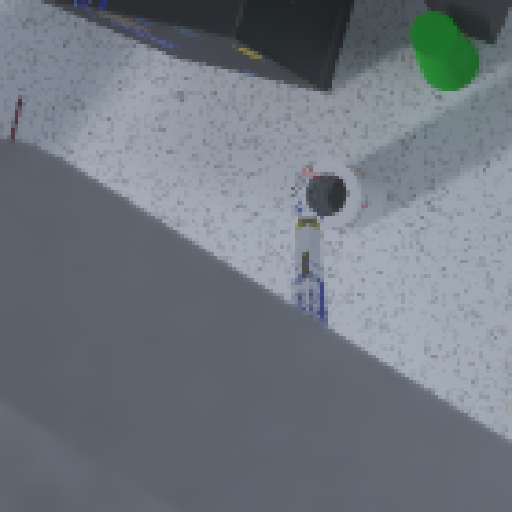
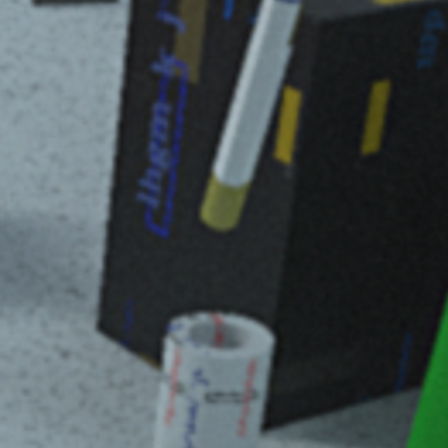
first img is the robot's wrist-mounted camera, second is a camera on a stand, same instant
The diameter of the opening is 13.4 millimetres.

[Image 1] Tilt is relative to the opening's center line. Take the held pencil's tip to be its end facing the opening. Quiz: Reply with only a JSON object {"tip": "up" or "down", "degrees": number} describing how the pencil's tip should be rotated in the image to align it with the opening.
{"tip": "down", "degrees": 11}
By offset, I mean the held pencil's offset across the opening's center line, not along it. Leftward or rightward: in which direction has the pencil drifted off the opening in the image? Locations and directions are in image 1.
Rightward
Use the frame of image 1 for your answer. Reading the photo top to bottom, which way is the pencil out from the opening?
Toward the bottom
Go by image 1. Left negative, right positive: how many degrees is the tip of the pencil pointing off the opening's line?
-15°
